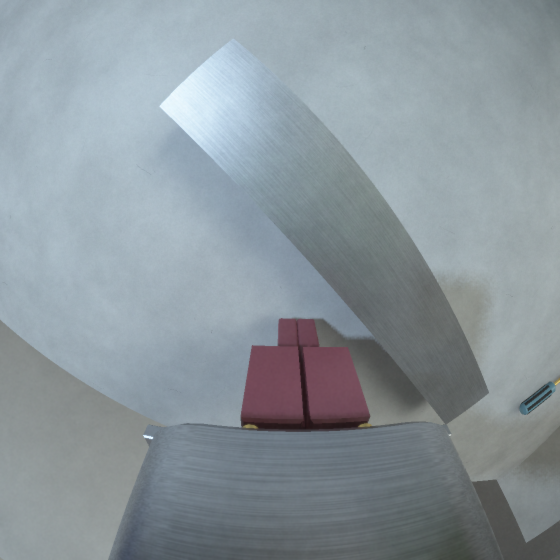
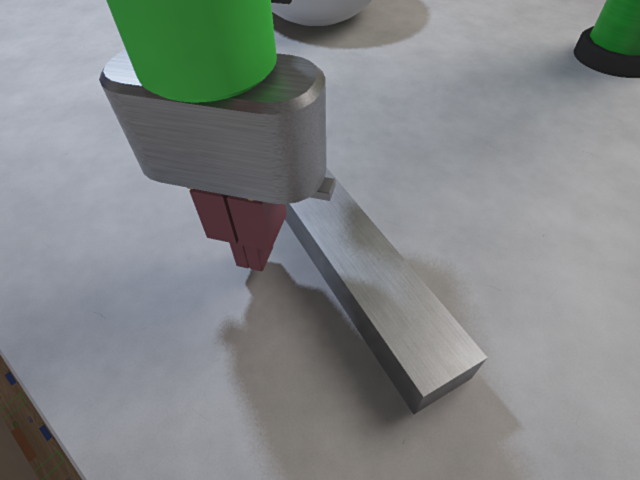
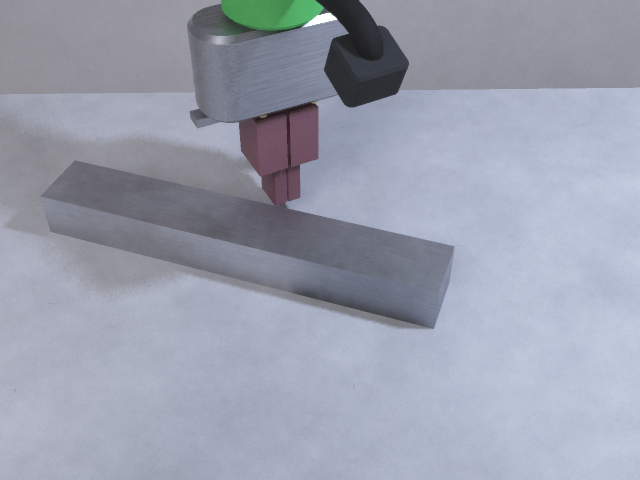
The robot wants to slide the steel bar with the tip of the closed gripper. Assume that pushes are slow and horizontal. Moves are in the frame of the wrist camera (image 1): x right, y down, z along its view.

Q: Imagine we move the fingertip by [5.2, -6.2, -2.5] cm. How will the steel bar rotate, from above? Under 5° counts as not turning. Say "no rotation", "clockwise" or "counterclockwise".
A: clockwise

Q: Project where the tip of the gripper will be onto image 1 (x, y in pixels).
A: [401, 217]

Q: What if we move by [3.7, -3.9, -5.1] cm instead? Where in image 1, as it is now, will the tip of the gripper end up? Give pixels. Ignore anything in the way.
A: [397, 259]
